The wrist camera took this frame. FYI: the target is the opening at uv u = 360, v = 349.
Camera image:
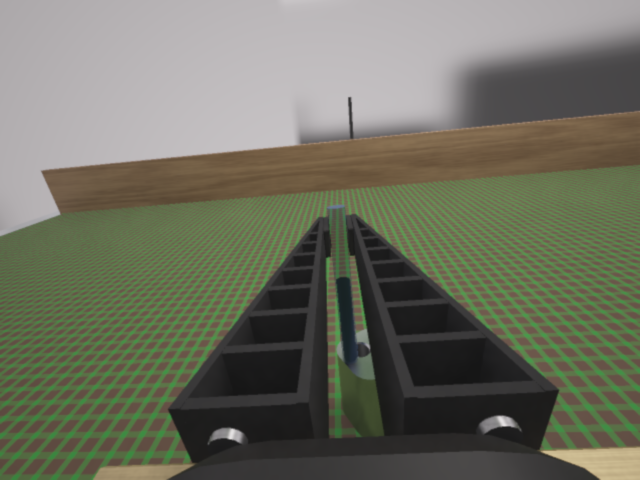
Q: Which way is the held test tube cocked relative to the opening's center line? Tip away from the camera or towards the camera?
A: Towards

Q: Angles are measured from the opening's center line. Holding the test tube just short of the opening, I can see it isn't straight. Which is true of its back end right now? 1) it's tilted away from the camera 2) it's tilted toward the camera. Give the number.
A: 1

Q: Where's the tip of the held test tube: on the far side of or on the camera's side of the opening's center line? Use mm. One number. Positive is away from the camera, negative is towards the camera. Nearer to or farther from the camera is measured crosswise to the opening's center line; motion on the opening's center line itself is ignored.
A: -7.8

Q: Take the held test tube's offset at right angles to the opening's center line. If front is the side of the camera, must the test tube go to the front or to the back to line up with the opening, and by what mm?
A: To the back, 7.8 mm.

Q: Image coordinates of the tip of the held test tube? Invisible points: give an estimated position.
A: [350, 359]

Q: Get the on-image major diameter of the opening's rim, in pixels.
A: 18

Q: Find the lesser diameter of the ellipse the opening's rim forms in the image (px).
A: 13

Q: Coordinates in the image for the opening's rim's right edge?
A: [369, 349]

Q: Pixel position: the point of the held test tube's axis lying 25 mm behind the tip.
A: [346, 319]

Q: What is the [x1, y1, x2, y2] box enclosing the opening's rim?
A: [351, 342, 369, 356]

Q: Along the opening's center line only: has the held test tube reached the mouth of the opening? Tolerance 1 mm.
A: Yes

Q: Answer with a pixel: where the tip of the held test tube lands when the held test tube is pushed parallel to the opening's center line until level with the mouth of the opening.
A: [350, 359]

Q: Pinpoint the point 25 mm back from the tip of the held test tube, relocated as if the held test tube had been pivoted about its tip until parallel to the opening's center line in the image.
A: [347, 322]

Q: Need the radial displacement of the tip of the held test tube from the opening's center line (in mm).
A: 9.7
